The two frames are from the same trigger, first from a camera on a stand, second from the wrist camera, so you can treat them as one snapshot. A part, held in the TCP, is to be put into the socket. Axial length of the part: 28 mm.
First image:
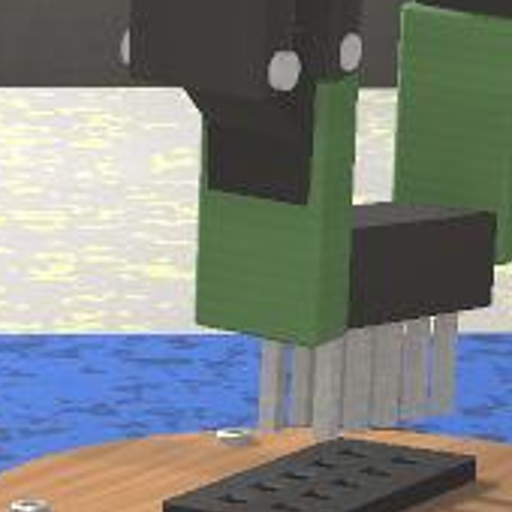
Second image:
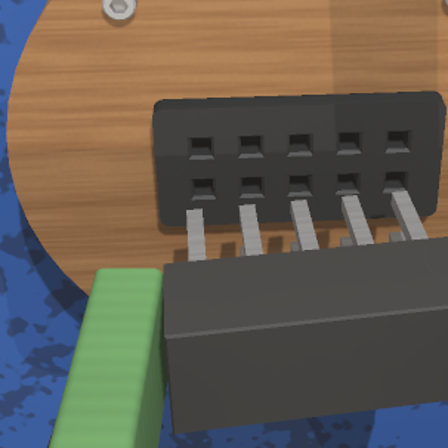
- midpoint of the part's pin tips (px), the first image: (357, 422)
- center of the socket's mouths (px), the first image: (323, 478)
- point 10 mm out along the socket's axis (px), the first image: (324, 405)
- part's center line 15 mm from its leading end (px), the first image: (364, 309)
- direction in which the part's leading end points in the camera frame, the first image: [-0.06, 0.99, 0.10]
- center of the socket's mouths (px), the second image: (300, 165)
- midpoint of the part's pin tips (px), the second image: (298, 227)
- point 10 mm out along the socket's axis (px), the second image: (305, 203)
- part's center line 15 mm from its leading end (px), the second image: (314, 296)
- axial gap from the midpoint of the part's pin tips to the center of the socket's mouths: 8.6 mm
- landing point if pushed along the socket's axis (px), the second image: (294, 193)
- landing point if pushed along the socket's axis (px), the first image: (356, 485)
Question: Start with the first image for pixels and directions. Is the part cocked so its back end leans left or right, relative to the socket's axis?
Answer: right
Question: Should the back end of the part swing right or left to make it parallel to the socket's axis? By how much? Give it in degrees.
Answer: 2 degrees left
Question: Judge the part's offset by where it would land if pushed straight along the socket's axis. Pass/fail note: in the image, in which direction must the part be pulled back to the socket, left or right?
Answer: Left
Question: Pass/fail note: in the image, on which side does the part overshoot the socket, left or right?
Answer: Right
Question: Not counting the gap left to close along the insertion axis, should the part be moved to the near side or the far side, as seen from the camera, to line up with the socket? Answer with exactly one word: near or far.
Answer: far
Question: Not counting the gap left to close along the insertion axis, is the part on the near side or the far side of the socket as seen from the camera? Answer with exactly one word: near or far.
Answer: near
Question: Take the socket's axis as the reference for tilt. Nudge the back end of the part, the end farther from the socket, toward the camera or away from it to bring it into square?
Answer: Toward the camera
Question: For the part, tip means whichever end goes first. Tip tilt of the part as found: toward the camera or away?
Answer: As found, the tip is tilted 4° toward the camera.
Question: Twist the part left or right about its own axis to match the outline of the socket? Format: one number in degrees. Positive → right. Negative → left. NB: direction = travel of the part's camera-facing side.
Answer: 0
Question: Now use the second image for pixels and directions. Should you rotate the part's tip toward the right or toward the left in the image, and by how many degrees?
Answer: Toward the right, 4°
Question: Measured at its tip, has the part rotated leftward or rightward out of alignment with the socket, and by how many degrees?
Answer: Leftward, 4°
